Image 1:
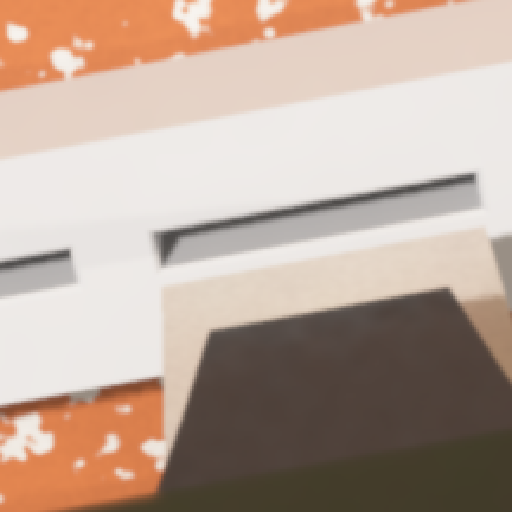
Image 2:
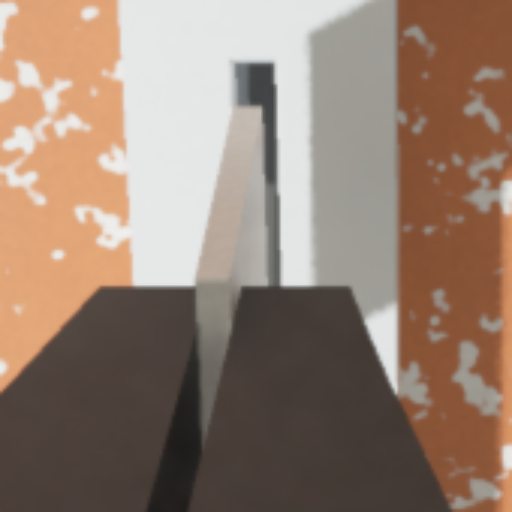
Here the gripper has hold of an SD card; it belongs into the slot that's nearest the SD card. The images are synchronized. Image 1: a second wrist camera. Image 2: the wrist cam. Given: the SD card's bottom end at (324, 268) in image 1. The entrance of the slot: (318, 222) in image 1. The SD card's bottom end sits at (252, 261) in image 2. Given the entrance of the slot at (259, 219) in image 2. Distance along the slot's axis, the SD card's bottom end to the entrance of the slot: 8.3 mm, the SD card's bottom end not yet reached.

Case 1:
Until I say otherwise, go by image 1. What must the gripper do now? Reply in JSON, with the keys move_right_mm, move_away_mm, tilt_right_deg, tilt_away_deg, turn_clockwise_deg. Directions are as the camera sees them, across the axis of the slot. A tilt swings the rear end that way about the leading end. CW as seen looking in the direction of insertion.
{"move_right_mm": 0.0, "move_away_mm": 0.0, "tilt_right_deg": 0, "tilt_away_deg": 0, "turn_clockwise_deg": 0}
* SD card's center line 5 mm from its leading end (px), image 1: (328, 296)
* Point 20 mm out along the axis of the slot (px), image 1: (335, 337)
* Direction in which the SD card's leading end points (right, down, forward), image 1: [0.00, -0.44, 0.90]
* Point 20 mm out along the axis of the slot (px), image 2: (241, 325)
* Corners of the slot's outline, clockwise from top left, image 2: (234, 62), (275, 62), (283, 368), (245, 368)
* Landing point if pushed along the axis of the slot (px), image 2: (259, 220)
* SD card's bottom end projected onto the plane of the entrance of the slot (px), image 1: (317, 222)
